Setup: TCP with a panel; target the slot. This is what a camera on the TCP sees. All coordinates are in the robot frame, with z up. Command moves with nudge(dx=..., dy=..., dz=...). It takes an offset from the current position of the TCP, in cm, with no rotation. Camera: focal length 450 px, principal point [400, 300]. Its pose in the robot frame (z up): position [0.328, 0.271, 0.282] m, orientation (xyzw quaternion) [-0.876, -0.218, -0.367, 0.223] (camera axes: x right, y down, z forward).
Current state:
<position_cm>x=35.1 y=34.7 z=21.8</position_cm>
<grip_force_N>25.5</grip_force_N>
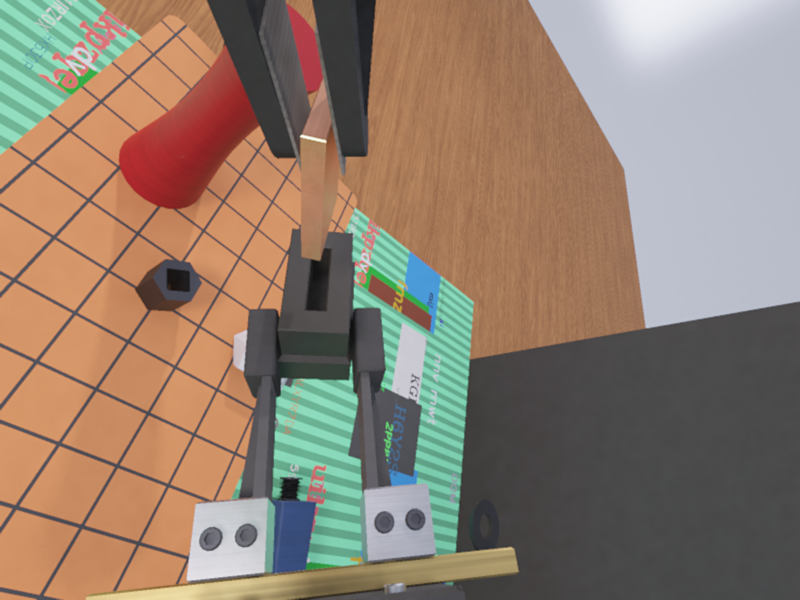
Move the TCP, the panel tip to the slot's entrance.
nudge(dx=1.3, dy=-0.2, dz=-1.5)
